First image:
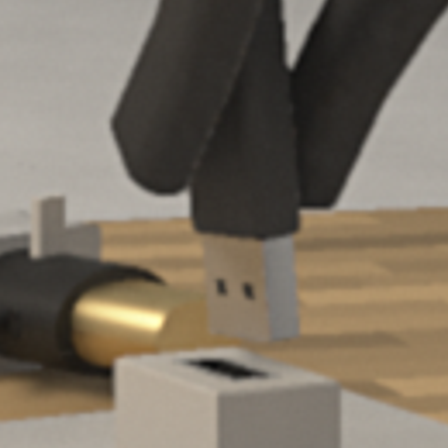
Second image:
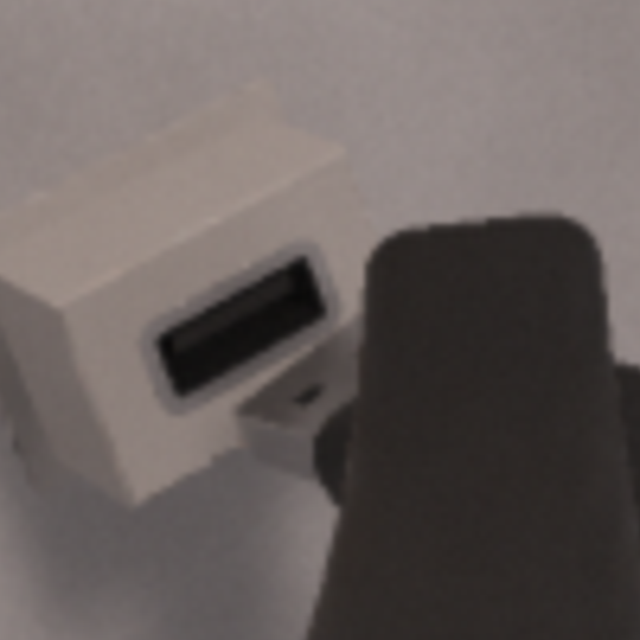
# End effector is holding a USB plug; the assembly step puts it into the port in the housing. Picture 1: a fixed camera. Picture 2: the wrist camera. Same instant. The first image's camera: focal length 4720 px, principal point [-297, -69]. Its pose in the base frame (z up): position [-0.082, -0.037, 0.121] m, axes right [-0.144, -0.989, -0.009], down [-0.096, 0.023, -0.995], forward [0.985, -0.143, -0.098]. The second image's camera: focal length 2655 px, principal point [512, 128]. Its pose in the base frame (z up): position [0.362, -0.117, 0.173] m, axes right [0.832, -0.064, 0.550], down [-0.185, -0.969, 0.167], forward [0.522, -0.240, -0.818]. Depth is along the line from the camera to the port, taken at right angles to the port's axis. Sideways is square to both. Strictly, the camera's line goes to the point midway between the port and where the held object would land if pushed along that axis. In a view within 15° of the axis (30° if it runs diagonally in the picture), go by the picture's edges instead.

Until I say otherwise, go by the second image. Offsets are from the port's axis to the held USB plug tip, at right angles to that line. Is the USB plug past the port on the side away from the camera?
Yes
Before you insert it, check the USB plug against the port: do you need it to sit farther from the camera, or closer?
Closer
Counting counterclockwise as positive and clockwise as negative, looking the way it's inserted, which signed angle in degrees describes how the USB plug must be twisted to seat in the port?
-6°
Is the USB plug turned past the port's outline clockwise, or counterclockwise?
counterclockwise
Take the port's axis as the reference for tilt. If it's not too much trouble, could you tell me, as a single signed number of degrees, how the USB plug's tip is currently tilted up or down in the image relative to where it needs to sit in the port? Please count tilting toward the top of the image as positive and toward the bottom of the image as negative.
-5°
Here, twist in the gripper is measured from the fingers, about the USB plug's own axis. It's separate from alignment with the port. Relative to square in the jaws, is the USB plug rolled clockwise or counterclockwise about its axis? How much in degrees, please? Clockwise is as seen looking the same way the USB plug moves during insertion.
Counterclockwise, 12°
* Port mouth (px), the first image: [226, 369]
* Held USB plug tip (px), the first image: [254, 334]
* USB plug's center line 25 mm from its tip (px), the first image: [237, 120]
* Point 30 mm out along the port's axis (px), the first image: [227, 109]
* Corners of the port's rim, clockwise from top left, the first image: [180, 361], [218, 357], [273, 376], [234, 380]
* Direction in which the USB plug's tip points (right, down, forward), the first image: [0.09, 0.99, 0.07]
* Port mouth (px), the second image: [242, 326]
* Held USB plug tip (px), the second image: [310, 385]
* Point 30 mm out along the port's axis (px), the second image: [480, 442]
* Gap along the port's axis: 3.3 mm
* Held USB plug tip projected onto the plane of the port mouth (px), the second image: [287, 373]
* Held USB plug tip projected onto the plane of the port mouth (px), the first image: [254, 362]
